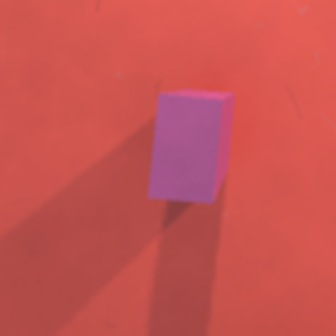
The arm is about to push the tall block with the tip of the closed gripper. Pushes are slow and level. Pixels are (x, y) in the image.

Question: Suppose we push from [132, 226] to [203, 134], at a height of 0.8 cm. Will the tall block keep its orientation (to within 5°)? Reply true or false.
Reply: true
